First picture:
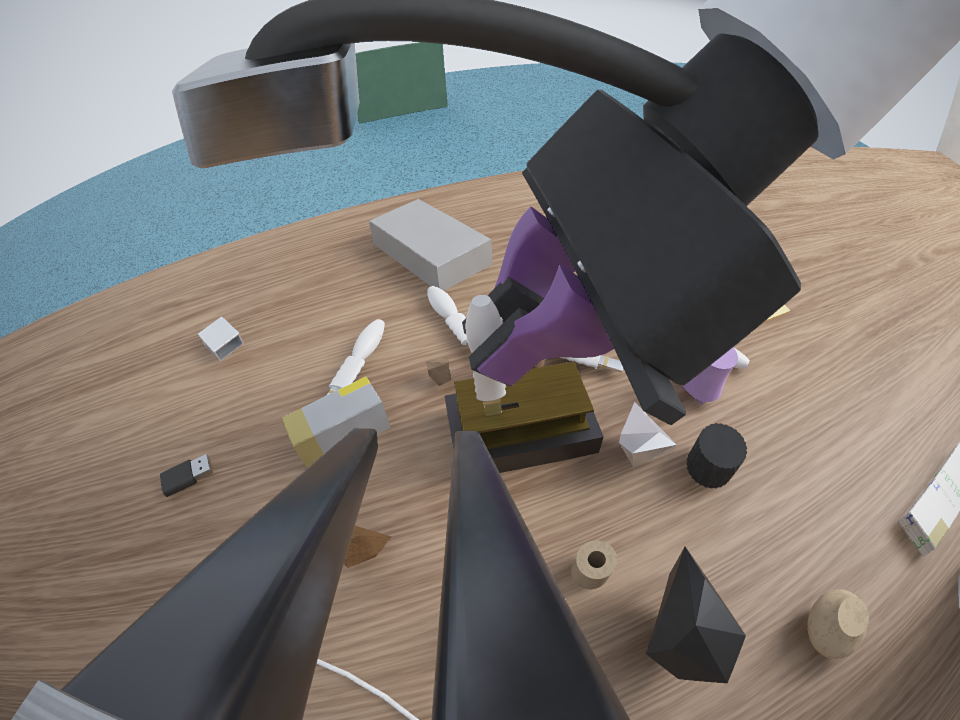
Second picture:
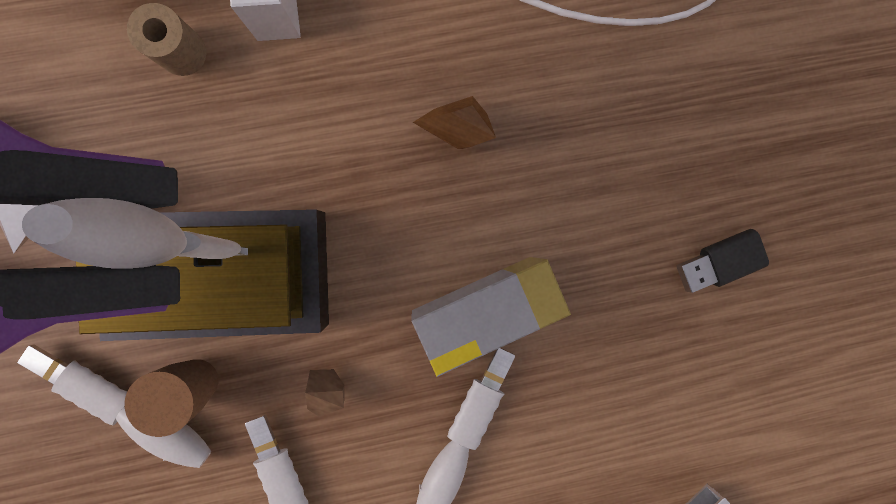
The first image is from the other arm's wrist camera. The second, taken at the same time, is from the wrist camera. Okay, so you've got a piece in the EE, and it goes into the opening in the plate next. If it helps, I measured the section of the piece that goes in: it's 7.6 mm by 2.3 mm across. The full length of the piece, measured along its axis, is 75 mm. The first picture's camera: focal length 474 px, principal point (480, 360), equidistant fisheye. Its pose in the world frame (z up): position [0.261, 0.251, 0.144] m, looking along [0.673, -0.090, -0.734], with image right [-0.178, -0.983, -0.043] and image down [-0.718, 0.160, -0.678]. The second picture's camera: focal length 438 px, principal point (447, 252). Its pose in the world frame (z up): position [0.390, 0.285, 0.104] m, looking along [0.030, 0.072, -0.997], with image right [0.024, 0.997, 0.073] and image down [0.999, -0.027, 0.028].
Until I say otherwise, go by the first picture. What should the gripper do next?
Swing the piece's back end 5° further from the camera, pivoting on its tip. Shift the piece 8.1 mm to the right and 4.4 mm further from the camera. Then slide it straight in.
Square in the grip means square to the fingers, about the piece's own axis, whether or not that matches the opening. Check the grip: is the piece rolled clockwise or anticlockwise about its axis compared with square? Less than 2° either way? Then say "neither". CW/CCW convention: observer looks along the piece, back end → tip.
neither
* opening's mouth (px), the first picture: (509, 406)
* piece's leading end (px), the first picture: (493, 413)
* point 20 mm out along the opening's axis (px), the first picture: (510, 379)
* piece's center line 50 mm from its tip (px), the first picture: (486, 345)
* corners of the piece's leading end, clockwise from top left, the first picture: (484, 412), (500, 409), (501, 413), (485, 416)
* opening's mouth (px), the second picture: (207, 261)
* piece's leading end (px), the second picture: (235, 251)
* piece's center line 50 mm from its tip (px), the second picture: (145, 238)
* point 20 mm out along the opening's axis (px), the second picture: (172, 264)
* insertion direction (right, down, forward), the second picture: [-0.07, -0.03, 1.00]
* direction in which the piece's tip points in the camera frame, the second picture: [-0.12, 0.05, 0.99]
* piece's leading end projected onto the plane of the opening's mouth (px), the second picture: (236, 251)
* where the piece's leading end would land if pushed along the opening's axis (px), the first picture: (493, 413)
